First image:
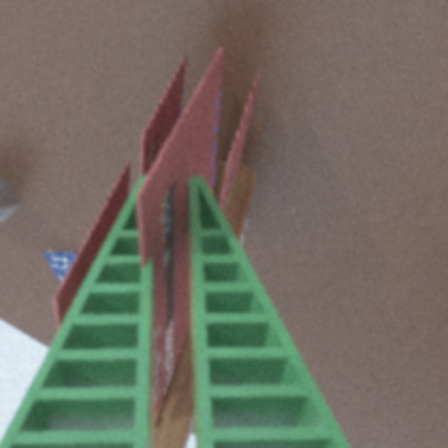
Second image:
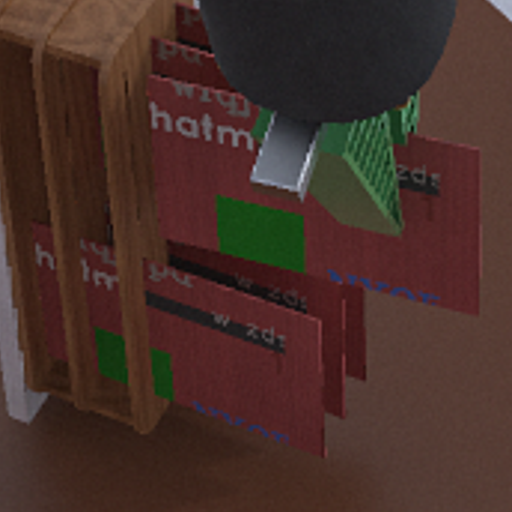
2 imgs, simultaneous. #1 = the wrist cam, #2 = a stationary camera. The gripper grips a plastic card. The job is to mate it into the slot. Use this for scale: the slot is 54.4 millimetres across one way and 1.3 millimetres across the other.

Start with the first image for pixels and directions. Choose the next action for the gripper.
Tilt the plastic card's tail end 5 deg to the right, pivoting on its tip. Turn it 3 deg anticlockwise, as seen from its tail end. Then guide it straight in.
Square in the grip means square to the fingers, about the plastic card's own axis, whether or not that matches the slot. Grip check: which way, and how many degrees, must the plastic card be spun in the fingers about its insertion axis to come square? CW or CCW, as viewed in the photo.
CCW 19°
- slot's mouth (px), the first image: (180, 353)
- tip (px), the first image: (182, 343)
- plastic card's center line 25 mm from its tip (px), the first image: (183, 296)
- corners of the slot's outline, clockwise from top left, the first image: (196, 294), (200, 295), (159, 424), (155, 423)
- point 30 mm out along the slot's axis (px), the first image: (190, 299)
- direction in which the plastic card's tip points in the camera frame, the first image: [-0.02, 0.63, 0.78]
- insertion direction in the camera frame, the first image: [-0.11, 0.63, 0.77]
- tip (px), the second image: (153, 157)
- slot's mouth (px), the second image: (132, 149)
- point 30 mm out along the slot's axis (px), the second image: (237, 184)
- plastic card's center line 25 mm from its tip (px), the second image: (244, 179)
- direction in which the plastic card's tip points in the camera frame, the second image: [-0.92, -0.15, 0.37]
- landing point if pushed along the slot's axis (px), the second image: (132, 150)
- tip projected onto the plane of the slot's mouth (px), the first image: (180, 353)
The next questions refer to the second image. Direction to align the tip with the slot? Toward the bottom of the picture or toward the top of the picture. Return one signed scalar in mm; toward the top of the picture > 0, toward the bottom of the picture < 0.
0.1
